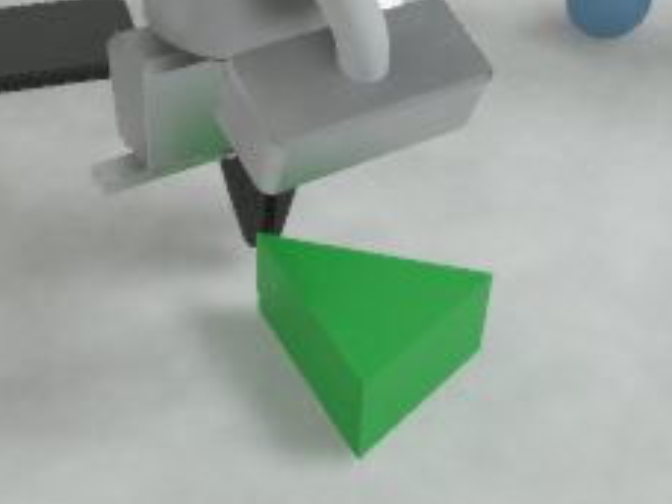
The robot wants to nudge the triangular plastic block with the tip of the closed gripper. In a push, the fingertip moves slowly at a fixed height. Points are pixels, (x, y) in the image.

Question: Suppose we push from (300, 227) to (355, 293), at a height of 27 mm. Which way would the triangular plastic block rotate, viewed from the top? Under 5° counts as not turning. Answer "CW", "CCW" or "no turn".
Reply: CCW
